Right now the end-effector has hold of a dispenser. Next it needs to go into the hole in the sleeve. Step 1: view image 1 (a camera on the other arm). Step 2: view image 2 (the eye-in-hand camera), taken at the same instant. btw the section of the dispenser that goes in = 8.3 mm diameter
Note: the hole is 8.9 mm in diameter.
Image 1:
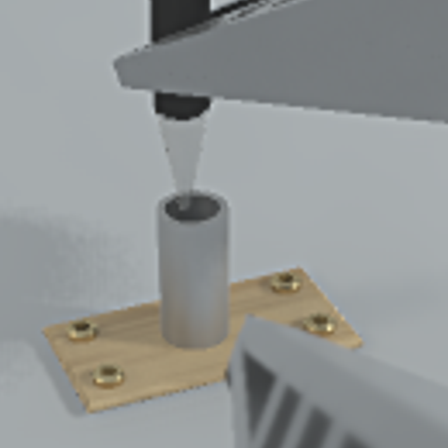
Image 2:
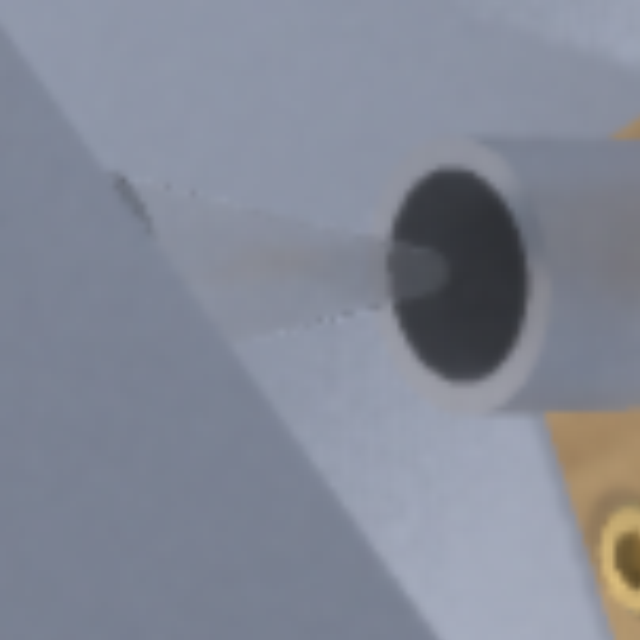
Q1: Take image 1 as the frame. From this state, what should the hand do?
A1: Shift the dispenser 1.2 mm right. Then slide it straight in.
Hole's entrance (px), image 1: (192, 208)
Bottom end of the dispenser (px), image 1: (184, 207)
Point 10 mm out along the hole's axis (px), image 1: (190, 153)
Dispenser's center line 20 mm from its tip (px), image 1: (181, 94)
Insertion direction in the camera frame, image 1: [0.08, 0.81, 0.59]
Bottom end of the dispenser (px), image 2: (434, 271)
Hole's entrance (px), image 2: (456, 274)
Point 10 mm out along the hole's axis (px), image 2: (268, 276)
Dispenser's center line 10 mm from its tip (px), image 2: (248, 274)
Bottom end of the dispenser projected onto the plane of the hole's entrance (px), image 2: (437, 271)
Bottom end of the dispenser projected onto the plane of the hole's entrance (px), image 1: (184, 208)
